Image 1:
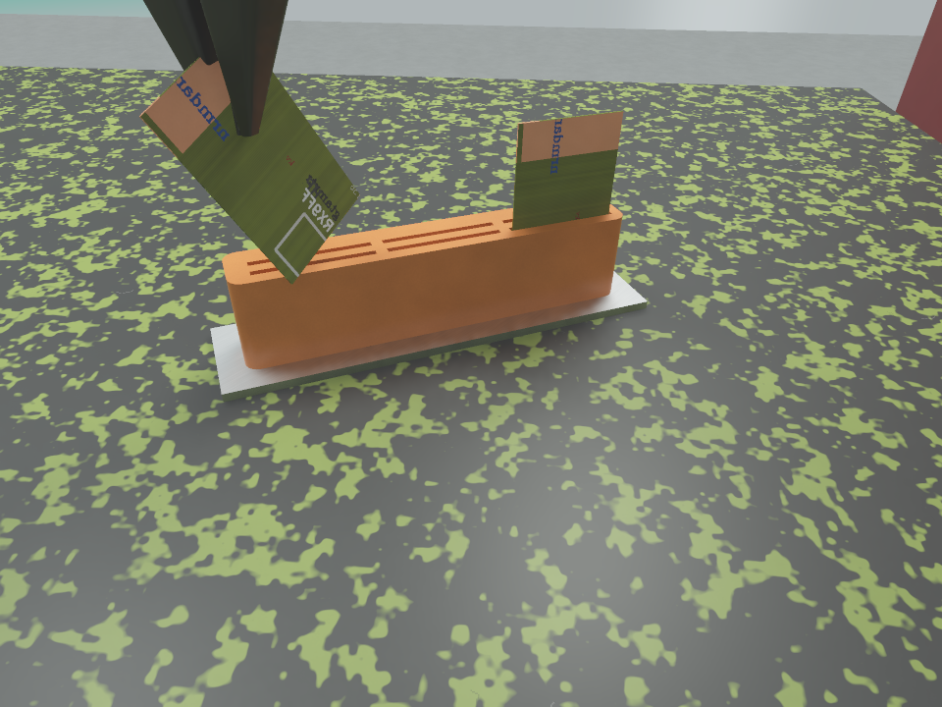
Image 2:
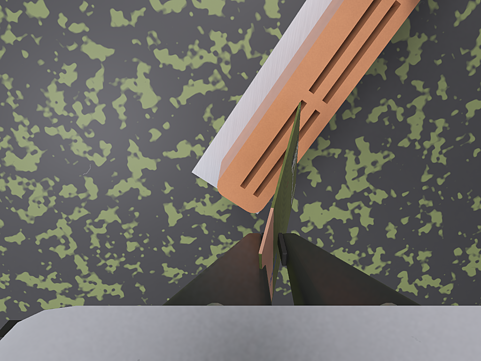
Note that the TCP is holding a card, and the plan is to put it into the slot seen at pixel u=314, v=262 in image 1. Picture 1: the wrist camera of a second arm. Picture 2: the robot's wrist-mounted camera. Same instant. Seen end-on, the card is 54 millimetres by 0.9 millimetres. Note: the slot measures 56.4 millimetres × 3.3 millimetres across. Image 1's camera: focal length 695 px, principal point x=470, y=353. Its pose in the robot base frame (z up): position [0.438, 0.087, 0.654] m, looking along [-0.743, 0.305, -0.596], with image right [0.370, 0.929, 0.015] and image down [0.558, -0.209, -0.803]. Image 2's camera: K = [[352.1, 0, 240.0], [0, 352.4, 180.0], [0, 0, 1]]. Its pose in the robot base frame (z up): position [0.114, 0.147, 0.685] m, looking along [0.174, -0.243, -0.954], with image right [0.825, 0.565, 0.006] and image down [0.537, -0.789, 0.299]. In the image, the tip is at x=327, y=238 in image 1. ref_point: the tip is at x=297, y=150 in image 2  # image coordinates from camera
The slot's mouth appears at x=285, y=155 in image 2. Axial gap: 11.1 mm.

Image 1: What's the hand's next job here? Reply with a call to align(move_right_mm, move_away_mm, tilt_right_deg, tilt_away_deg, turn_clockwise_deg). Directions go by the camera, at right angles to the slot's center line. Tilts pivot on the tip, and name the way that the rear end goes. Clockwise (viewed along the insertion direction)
align(-6.6, -0.4, 28, 6, 34)
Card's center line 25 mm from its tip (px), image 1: x=292, y=195
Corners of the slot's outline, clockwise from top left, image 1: x=249, y=271, x=375, y=250, x=377, y=253, x=250, y=275
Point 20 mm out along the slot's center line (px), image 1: x=309, y=221
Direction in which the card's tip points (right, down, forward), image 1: [0.43, 0.60, 0.68]
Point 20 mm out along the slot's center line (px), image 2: x=290, y=164
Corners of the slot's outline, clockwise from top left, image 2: x=315, y=109, x=320, y=112, x=257, y=197, x=252, y=194
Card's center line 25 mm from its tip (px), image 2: x=289, y=182
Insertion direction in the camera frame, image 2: [-0.01, -0.30, 0.95]
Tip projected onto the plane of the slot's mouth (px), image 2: x=293, y=145
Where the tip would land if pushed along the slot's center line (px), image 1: x=329, y=260
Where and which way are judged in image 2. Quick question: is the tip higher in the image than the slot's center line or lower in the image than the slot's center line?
Higher
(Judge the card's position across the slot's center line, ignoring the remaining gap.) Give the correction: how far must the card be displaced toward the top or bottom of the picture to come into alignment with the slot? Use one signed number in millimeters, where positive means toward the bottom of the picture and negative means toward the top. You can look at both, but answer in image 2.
+5.1 mm
